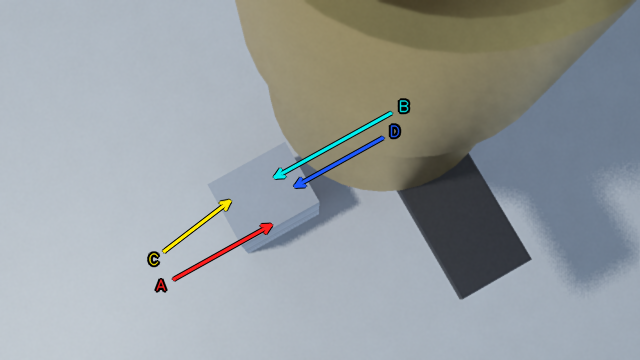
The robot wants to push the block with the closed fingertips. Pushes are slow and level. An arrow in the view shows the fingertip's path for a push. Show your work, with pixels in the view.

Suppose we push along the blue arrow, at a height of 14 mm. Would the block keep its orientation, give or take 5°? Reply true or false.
Center of mass: (265, 200)
Path: (382, 138) to (295, 186)
The line of the push goes through the center of mass.
That leaves almost no lever to turn it.
Answer: true
